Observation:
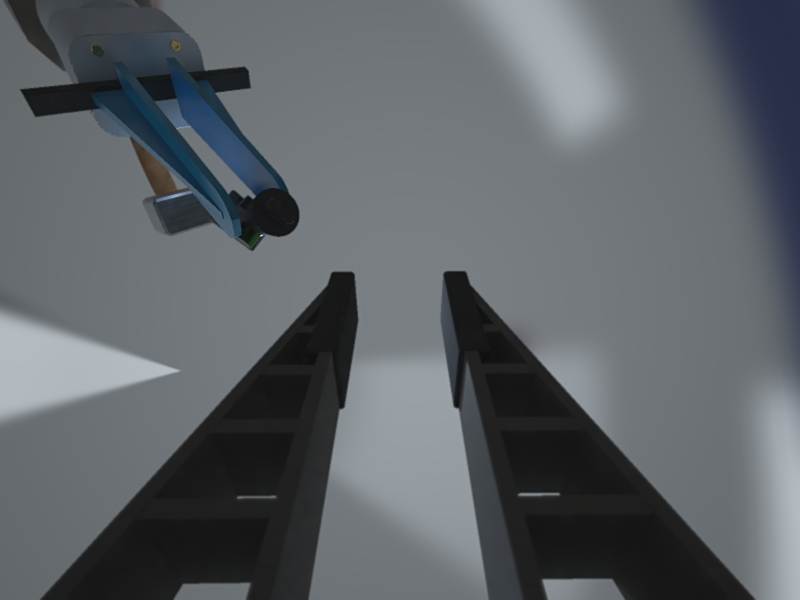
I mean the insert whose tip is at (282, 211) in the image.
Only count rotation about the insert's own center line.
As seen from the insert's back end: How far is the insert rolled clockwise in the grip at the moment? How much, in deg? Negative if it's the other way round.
32
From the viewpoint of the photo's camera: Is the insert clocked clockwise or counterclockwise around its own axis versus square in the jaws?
counterclockwise
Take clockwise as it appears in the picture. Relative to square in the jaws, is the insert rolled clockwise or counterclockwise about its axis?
counterclockwise
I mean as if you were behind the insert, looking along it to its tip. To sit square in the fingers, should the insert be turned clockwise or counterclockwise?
counterclockwise
